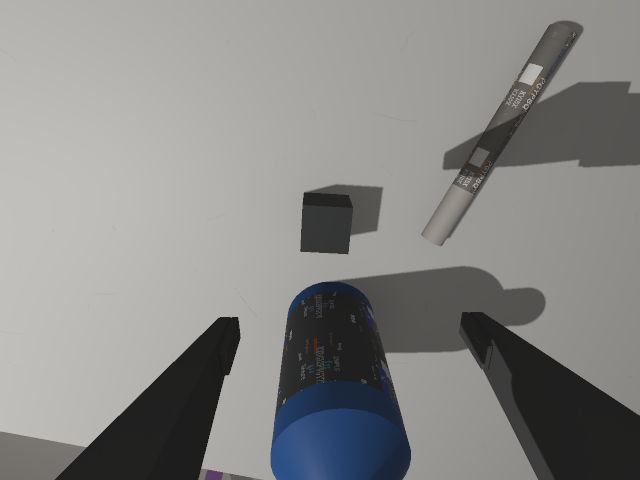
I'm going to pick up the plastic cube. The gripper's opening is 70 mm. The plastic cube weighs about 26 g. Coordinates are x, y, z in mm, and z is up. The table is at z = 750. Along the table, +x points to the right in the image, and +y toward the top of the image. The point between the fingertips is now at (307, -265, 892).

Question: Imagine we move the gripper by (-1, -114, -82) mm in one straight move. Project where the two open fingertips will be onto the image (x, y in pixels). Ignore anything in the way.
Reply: (278, 397) and (385, 395)

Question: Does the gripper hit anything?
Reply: Yes.

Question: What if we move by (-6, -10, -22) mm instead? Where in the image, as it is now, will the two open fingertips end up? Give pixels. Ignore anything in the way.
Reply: (236, 314) and (418, 310)

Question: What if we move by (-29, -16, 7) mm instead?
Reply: (146, 384) and (369, 379)

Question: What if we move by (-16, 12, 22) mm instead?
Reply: (151, 342) and (436, 336)

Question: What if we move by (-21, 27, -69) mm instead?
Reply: (219, 190) and (368, 188)
